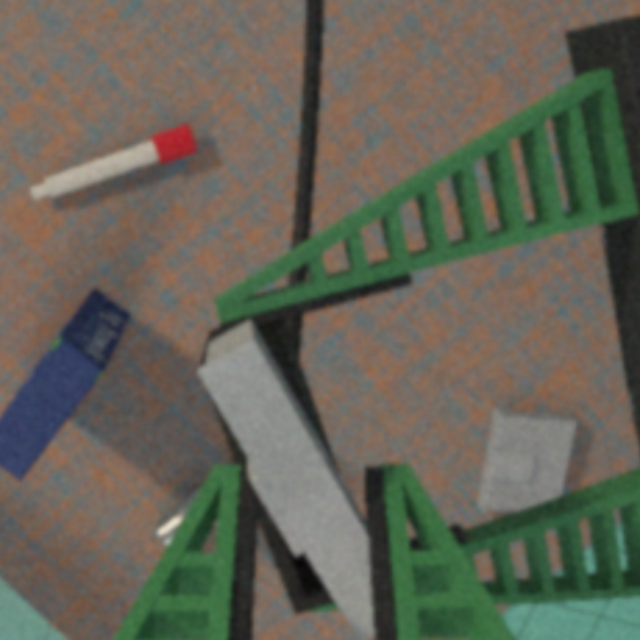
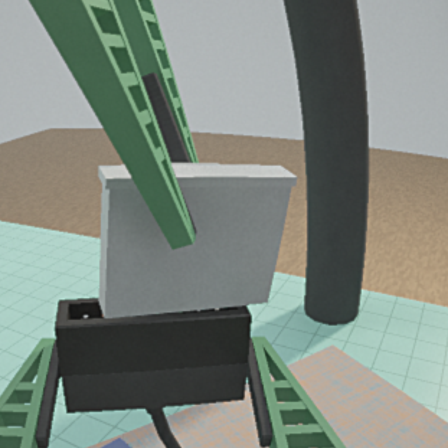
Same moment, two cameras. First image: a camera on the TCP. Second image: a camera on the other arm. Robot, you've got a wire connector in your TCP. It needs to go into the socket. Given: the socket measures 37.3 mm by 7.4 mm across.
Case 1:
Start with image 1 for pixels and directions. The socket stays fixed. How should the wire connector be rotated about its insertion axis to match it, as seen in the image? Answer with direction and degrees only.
clockwise 10.3 degrees
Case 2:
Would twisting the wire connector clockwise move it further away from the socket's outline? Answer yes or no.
No
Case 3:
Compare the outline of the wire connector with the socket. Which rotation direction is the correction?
Clockwise
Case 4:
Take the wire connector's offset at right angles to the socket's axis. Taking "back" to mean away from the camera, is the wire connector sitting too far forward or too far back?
too far forward
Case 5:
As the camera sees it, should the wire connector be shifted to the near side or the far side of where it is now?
the far side
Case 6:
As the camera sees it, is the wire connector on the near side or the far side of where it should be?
the near side
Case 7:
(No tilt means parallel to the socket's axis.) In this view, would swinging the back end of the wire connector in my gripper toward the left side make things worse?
No
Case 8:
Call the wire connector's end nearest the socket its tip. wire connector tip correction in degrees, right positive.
2.7
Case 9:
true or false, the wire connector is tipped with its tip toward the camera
false
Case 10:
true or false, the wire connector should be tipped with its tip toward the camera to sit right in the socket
true
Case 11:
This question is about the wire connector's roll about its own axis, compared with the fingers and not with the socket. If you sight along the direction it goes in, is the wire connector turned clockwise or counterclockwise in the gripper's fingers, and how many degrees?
Counterclockwise, 28.7 degrees
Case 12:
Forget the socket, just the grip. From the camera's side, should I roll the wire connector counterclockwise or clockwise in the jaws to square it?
clockwise
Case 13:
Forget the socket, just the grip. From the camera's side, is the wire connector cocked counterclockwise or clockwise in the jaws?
counterclockwise
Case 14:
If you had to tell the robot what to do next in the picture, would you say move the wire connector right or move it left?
I'd say move it left.
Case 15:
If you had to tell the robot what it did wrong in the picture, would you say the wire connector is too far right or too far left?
I'd say it's too far right.
